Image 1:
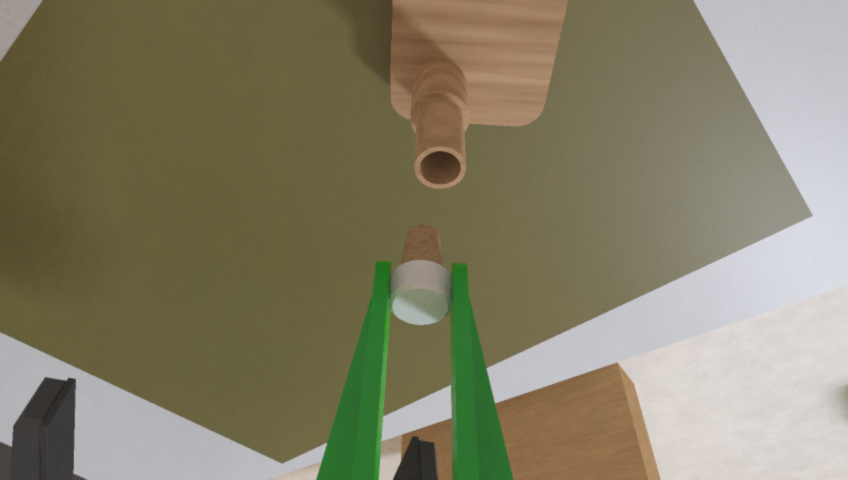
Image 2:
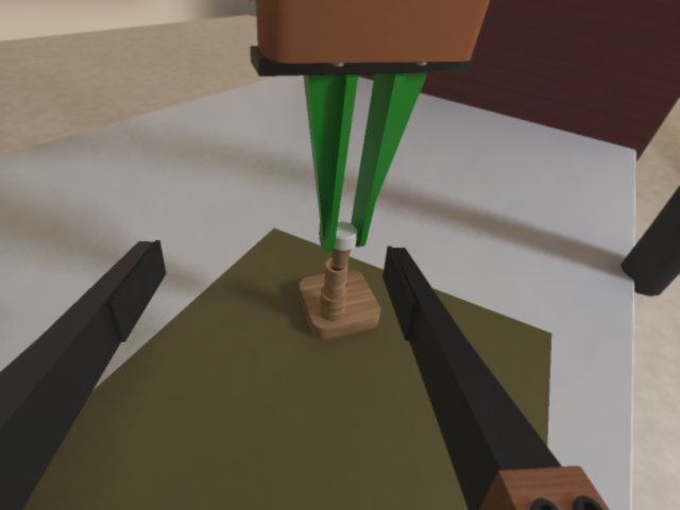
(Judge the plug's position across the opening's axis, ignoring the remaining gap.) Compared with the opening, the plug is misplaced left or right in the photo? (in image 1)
Left

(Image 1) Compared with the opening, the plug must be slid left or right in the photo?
Right

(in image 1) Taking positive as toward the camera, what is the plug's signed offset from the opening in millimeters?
-13 mm

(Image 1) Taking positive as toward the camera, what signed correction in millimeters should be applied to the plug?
+13 mm

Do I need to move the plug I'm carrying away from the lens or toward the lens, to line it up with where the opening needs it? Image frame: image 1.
I need to move it toward the lens.
